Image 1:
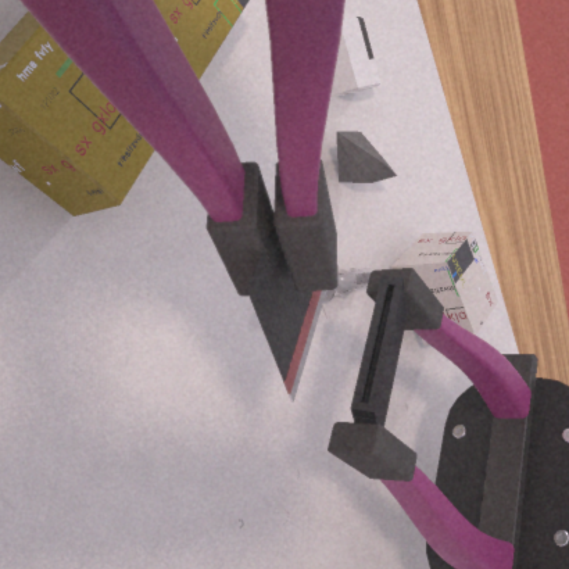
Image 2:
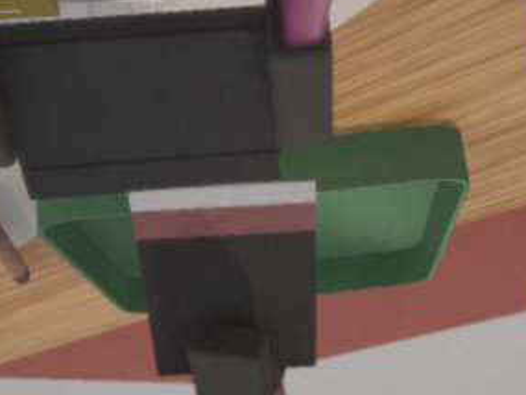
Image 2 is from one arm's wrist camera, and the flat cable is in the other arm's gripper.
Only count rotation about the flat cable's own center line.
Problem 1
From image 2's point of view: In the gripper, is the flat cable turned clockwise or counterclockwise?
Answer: counterclockwise

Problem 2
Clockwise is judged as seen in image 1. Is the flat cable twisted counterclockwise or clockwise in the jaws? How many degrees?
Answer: clockwise, 14.9 deg
